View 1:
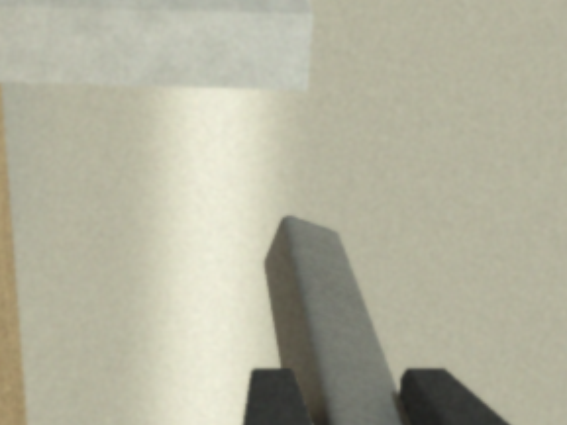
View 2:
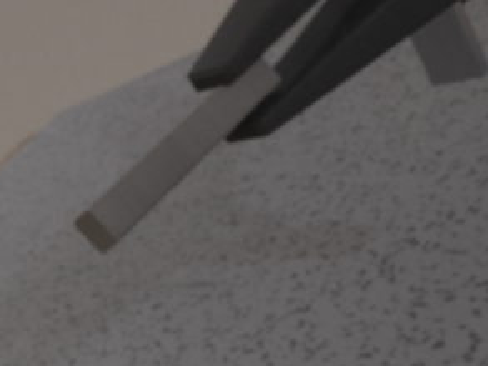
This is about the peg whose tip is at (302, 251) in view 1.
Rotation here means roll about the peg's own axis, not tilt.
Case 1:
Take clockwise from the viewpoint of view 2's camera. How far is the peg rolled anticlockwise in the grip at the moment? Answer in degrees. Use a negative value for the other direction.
20
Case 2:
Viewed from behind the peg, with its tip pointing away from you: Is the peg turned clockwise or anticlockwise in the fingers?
Clockwise
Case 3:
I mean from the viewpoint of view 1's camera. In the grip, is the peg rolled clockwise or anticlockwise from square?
Clockwise
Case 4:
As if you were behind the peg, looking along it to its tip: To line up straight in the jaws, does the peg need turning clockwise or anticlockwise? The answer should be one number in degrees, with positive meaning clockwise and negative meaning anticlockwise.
-20
